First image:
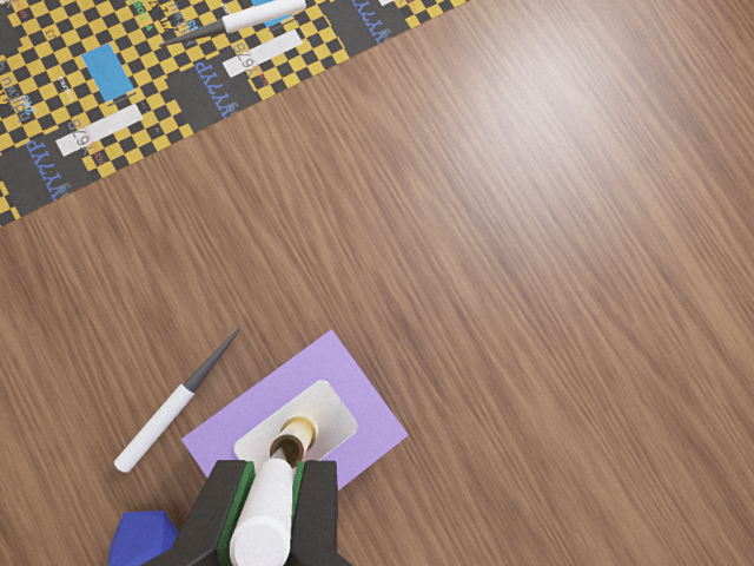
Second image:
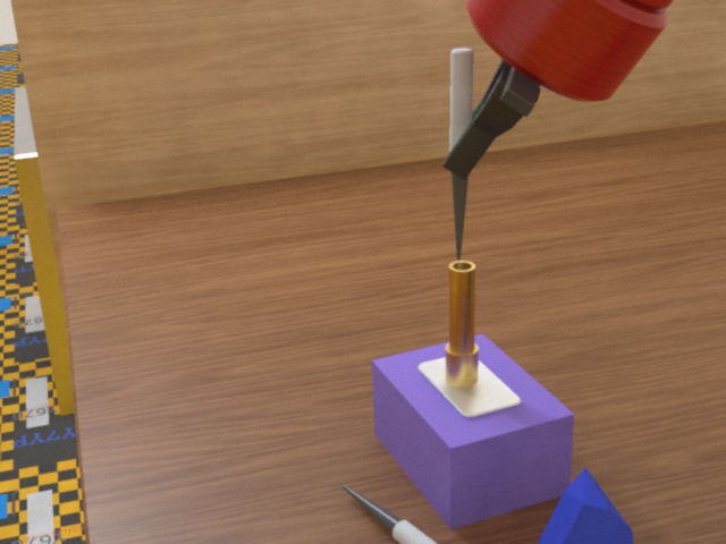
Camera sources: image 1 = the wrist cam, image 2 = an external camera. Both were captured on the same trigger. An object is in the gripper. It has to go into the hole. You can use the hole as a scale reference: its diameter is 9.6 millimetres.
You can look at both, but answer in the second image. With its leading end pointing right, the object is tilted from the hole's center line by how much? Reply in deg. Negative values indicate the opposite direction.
-1
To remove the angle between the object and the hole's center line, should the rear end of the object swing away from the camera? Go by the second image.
no
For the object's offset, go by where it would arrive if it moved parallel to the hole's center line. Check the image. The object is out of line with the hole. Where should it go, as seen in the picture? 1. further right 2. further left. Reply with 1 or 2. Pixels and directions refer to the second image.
1
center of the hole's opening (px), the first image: (286, 451)
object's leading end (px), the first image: (280, 450)
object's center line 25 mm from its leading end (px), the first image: (277, 463)
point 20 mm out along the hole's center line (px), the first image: (280, 462)
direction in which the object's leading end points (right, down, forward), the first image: [-0.15, 0.16, 0.97]
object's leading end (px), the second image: (458, 259)
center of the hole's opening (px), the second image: (462, 266)
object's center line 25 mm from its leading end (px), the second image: (459, 210)
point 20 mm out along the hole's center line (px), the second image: (462, 228)
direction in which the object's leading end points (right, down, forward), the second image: [0.02, 0.94, 0.34]
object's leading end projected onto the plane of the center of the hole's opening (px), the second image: (458, 267)
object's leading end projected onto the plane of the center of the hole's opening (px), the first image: (282, 448)
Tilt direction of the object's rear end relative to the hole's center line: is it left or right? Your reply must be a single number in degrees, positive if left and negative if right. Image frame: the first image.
-5
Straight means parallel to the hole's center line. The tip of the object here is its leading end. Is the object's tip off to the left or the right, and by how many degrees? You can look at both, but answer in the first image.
The left, 5°
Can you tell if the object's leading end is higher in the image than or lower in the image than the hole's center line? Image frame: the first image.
higher
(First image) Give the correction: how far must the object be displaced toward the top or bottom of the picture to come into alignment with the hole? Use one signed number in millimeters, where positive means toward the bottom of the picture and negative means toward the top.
+1 mm
